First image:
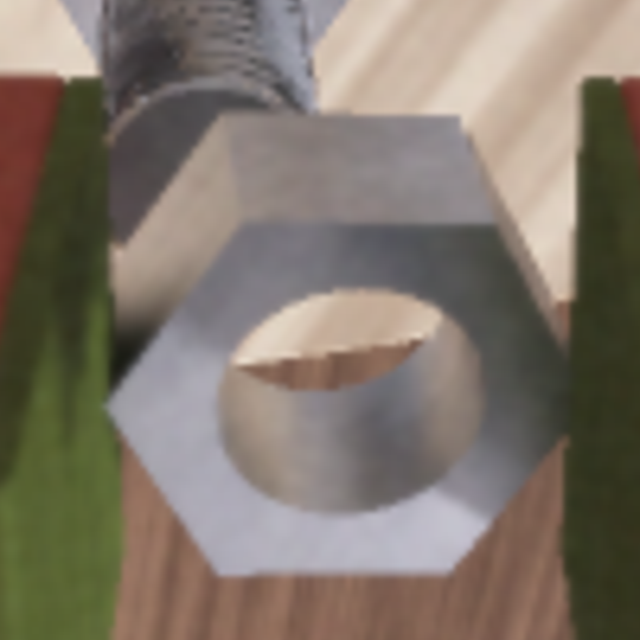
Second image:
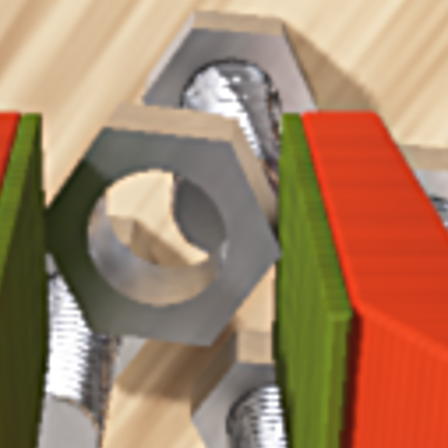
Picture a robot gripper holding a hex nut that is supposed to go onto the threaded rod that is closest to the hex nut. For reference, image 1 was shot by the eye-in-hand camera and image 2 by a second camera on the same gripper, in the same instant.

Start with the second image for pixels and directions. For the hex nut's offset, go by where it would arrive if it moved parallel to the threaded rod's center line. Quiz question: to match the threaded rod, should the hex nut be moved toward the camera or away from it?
Away from it
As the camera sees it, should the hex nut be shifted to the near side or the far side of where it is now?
the far side
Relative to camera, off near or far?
Near
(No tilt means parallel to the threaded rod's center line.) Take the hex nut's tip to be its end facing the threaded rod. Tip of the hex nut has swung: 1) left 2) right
2
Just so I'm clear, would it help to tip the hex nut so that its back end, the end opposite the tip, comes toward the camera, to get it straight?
No
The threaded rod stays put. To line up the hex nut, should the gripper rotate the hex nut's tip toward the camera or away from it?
Rotate the tip 4° toward the camera.
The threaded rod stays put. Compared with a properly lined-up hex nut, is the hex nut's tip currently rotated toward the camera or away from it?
The tip is rotated 4° away from the camera.
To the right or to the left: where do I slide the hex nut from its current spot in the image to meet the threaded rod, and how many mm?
To the right, 4.6 mm
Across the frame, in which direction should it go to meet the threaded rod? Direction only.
right
